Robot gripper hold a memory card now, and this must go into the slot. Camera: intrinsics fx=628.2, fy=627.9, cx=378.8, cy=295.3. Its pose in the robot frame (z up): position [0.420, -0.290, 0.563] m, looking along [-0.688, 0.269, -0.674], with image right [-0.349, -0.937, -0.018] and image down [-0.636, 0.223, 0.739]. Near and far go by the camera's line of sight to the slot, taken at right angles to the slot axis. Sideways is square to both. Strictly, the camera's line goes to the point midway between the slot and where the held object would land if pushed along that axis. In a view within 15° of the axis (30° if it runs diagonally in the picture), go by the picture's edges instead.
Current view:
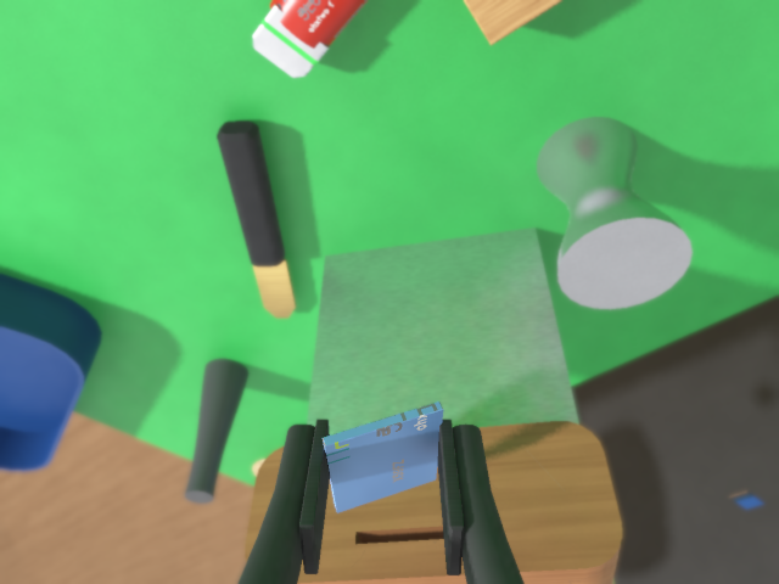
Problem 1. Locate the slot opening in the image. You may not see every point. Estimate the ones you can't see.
x=406, y=534

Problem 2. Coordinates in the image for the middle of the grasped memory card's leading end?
x=385, y=492

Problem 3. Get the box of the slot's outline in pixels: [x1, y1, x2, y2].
[355, 525, 458, 544]

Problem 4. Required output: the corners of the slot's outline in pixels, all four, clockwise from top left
x=355, y=531, x=457, y=525, x=458, y=538, x=355, y=544

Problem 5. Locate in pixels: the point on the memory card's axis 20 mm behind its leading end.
x=384, y=452

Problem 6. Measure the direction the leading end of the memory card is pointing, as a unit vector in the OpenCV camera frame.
[0.02, 0.65, 0.76]

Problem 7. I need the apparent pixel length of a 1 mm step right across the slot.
4.2

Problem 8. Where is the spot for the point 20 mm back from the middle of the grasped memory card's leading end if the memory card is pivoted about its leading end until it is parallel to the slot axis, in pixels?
x=367, y=450

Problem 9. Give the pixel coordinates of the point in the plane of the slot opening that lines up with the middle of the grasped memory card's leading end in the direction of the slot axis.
x=396, y=517

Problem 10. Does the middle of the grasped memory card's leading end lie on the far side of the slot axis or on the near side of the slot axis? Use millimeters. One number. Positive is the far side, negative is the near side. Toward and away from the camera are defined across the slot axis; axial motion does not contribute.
5

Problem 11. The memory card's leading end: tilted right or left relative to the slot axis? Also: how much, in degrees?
Left, 9°

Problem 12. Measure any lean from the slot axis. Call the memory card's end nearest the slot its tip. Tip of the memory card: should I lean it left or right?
Right.

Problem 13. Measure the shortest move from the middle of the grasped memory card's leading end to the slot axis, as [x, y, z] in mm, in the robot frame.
[-0.4, -2.3, 4.5]

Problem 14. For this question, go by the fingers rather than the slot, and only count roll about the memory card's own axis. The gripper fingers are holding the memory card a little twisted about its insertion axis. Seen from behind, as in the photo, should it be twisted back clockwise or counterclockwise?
Clockwise

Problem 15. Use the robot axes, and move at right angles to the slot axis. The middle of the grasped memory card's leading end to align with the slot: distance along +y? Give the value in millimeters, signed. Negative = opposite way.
-2

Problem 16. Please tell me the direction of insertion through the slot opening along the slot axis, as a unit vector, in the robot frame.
[-0.99, 0.16, 0.00]

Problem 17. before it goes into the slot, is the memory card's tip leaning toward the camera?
no

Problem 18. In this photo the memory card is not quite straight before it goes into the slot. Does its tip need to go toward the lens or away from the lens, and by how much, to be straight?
Toward the lens, 5°

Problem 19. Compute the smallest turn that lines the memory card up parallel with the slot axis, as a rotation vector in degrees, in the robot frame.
[0, 2, 10]

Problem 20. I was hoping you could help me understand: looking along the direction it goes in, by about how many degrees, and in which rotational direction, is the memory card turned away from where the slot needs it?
20° counterclockwise
